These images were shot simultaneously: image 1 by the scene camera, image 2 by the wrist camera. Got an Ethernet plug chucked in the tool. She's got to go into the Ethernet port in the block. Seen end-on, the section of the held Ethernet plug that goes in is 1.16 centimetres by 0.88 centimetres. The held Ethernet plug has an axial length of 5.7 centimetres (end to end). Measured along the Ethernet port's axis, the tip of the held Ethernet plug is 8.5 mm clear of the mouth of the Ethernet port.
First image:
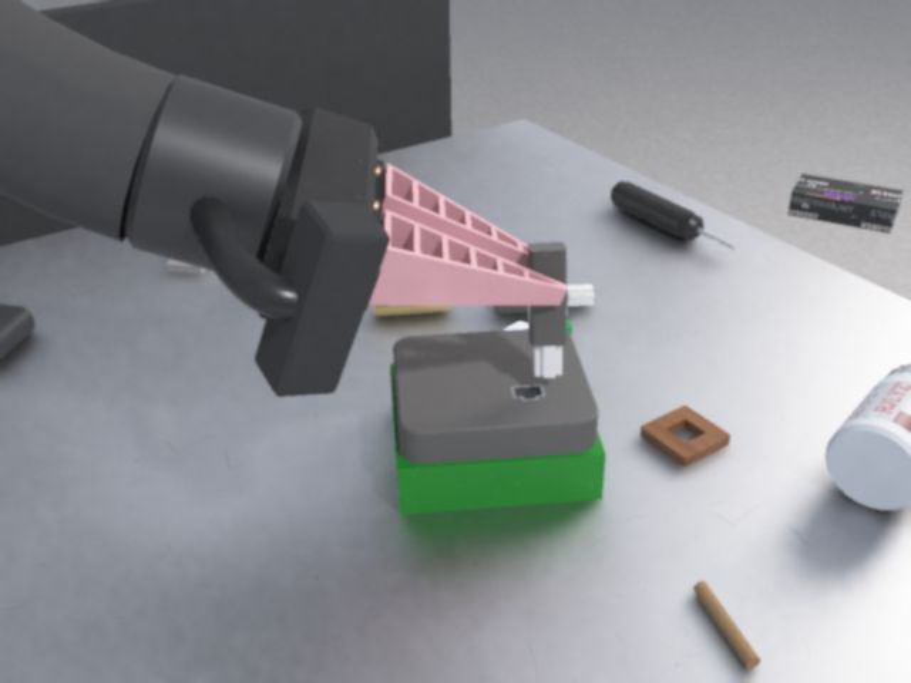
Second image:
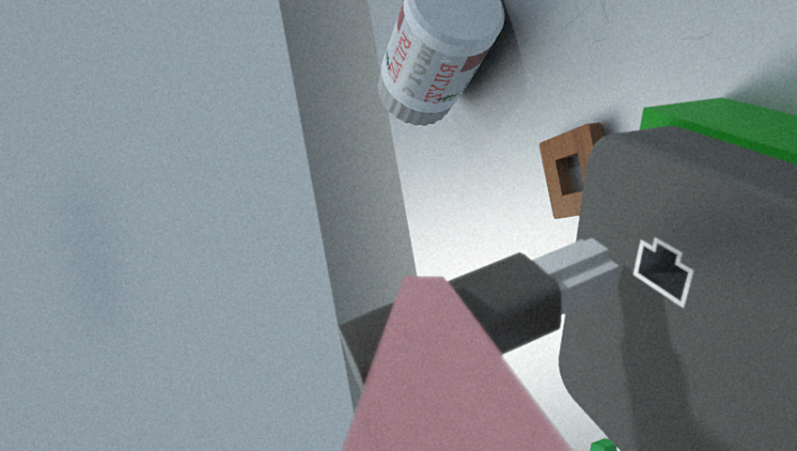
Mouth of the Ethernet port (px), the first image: (528, 391)
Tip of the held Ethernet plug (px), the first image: (547, 373)
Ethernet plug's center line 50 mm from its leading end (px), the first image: (547, 262)
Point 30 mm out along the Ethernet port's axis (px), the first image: (529, 332)
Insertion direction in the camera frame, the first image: [0.01, 0.85, 0.53]
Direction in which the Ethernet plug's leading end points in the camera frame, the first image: [0.04, 0.93, 0.37]
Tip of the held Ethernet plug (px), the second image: (600, 263)
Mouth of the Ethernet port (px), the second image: (661, 272)
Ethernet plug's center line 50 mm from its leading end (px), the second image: (386, 354)
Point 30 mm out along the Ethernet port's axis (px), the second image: (537, 304)
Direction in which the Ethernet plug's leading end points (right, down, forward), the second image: [0.91, -0.33, 0.23]
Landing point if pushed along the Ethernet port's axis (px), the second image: (631, 256)
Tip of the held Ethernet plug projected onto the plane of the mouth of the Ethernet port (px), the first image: (546, 389)
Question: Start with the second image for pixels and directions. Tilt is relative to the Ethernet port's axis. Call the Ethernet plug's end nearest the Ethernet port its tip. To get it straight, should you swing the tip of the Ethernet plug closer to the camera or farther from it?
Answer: farther
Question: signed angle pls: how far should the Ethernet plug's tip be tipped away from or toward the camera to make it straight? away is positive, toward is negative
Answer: +6°
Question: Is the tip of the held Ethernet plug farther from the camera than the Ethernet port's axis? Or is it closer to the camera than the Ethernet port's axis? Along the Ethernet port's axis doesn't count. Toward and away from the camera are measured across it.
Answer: Farther
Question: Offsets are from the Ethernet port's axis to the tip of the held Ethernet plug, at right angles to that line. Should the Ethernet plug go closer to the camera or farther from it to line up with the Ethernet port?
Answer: Closer
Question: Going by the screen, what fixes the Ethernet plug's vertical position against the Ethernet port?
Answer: Bring it lower
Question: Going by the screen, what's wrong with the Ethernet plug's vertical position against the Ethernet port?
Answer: It's high
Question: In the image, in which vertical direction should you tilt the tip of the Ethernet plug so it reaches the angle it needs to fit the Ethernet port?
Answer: Down
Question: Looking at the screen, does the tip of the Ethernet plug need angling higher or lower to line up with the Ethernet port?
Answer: Lower
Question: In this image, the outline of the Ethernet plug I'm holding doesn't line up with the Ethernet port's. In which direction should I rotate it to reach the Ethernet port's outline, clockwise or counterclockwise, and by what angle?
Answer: Counterclockwise, 3°.
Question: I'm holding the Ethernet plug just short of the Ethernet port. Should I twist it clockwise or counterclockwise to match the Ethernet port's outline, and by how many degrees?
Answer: Counterclockwise, 3 degrees.
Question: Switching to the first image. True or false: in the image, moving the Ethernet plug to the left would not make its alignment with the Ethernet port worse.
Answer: True
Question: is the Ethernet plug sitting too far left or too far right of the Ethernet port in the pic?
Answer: too far right
